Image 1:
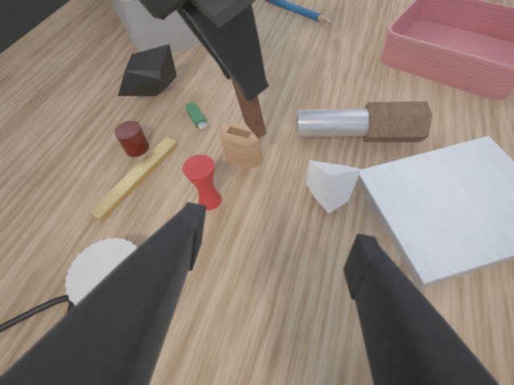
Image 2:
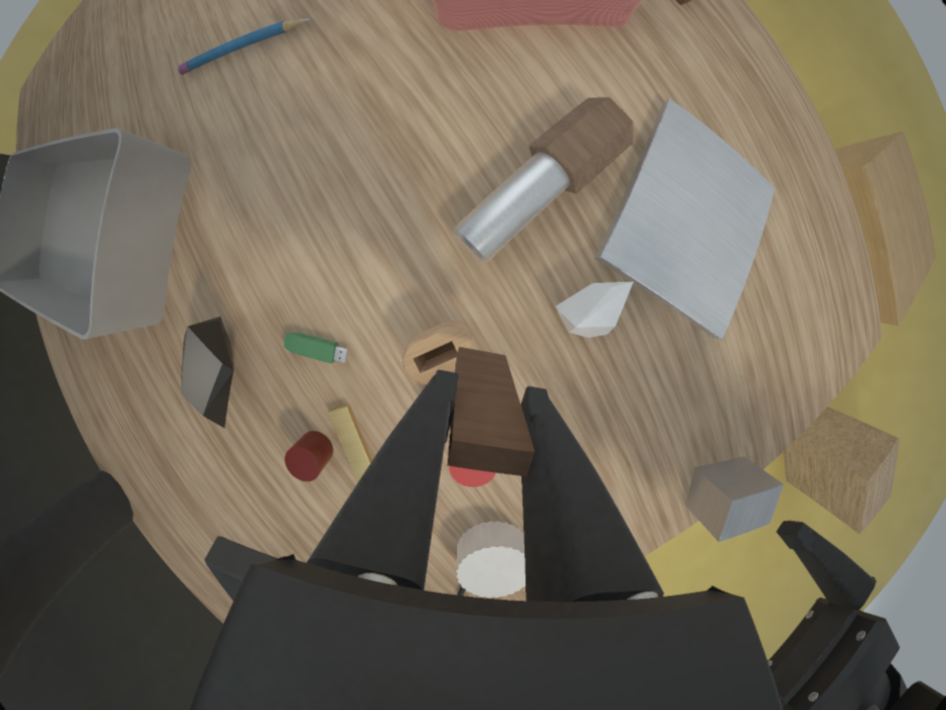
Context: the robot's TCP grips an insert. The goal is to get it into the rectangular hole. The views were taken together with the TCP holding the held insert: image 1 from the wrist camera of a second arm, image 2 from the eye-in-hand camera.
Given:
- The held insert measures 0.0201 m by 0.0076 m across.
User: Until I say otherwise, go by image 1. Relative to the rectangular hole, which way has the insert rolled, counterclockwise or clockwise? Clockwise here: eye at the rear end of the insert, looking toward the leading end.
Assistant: Clockwise

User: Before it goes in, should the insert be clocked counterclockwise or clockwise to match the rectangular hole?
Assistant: counterclockwise

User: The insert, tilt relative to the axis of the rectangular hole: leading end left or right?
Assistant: Right

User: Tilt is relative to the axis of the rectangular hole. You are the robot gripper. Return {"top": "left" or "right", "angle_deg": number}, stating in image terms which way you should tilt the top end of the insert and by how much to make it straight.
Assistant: {"top": "right", "angle_deg": 6}

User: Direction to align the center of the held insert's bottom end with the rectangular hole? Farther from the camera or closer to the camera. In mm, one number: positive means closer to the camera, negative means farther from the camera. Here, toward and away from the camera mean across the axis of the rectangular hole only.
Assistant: -15.2

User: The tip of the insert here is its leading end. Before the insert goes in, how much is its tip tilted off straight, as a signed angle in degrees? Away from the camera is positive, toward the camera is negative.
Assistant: +4°

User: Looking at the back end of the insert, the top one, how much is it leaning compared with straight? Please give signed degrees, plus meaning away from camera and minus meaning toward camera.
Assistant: -4°
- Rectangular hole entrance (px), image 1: (239, 132)
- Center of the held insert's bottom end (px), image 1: (255, 128)
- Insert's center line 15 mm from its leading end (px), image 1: (251, 114)
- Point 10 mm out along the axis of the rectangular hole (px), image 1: (237, 123)
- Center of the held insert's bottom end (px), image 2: (480, 359)
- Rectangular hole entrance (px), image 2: (435, 357)
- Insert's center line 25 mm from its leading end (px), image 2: (482, 382)
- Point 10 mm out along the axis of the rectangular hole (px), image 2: (434, 361)
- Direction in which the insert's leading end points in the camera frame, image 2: [-0.01, -0.31, 0.95]
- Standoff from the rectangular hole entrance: 15.7 mm
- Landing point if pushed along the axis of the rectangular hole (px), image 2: (479, 352)
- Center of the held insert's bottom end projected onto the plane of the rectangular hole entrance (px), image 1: (257, 143)

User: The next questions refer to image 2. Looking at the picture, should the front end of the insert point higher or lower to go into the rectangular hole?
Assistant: lower

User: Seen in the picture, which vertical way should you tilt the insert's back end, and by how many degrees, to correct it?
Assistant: Up, 8°
